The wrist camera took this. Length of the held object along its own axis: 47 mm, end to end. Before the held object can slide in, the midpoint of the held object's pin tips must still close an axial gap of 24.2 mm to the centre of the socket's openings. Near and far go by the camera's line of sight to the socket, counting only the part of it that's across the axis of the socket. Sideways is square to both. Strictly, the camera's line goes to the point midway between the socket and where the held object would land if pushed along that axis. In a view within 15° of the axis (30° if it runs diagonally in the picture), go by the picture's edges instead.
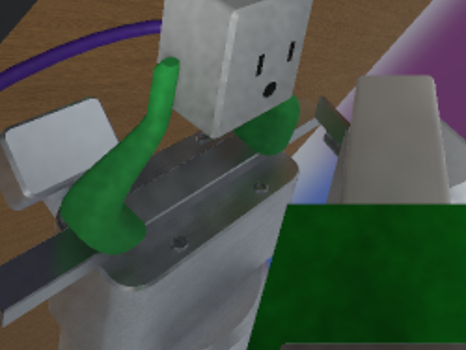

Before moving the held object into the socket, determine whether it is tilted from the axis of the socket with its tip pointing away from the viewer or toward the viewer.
Away
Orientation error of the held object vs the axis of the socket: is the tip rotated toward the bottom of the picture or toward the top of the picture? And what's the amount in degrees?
Up, 11°
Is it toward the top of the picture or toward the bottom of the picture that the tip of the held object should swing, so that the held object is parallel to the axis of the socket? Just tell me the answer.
Down
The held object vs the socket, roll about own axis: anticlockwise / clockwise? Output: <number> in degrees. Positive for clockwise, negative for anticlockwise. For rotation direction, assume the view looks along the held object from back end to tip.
1
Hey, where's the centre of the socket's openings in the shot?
[273, 73]
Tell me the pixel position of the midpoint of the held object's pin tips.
[334, 116]
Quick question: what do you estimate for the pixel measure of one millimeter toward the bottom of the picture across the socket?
3.6
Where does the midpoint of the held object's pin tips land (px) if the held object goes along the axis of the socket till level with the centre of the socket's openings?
[269, 74]
